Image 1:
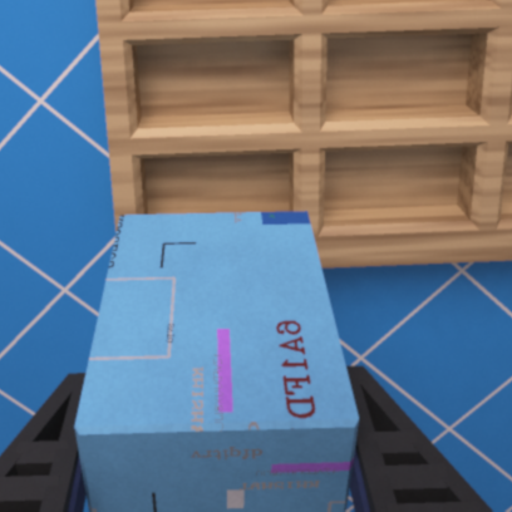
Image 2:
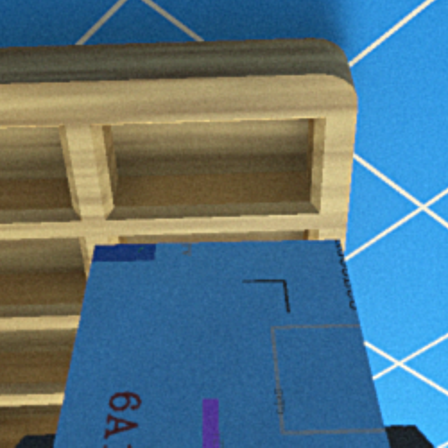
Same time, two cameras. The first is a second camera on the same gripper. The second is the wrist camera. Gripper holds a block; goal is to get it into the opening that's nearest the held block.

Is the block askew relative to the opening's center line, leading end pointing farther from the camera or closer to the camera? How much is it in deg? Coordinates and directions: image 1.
Closer, 9 deg
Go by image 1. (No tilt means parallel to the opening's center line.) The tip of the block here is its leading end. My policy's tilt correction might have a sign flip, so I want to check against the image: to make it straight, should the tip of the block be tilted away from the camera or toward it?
The tip should be tilted away from the camera.
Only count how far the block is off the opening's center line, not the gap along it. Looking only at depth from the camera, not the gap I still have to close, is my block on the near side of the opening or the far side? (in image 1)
It's on the near side.
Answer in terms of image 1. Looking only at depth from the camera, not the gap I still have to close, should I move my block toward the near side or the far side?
Toward the far side.
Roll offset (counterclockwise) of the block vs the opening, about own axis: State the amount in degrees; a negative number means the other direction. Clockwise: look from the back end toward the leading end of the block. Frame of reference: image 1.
-1
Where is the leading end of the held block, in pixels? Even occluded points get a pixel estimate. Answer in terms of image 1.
(214, 249)
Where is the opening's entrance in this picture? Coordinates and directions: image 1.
(218, 197)
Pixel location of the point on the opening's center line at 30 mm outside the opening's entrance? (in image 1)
(220, 258)
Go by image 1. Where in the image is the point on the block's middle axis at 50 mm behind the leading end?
(218, 473)
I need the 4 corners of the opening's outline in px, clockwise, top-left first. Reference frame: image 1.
(139, 161), (294, 155), (294, 231), (144, 237)
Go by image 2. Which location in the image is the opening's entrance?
(210, 171)
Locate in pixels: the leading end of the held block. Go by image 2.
(218, 289)
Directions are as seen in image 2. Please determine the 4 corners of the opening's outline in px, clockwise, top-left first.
(100, 131), (316, 124), (311, 207), (112, 214)
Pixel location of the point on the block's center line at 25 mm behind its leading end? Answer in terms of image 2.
(220, 409)
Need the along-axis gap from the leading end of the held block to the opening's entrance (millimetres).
29 mm
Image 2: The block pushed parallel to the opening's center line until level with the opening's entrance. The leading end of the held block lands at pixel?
(217, 176)
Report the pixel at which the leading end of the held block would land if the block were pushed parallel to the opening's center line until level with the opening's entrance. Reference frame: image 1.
(213, 192)
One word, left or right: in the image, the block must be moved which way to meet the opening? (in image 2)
left
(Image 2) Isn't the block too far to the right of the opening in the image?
Yes
